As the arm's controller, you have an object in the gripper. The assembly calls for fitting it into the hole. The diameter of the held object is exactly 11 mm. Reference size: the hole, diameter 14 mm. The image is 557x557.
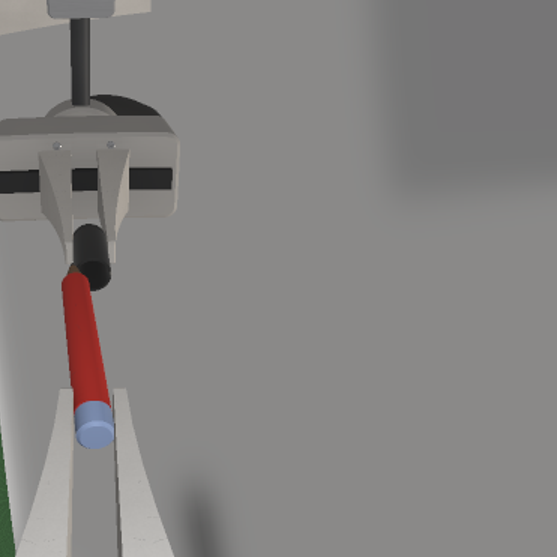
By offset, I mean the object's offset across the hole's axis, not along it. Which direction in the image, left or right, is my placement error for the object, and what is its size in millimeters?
Left, 8 mm
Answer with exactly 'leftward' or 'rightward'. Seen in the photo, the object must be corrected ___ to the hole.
rightward
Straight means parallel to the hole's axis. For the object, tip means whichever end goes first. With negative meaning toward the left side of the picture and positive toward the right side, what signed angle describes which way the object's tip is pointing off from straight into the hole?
-2.5°
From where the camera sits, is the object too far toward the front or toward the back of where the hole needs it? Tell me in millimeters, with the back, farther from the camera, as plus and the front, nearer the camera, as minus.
-6 mm
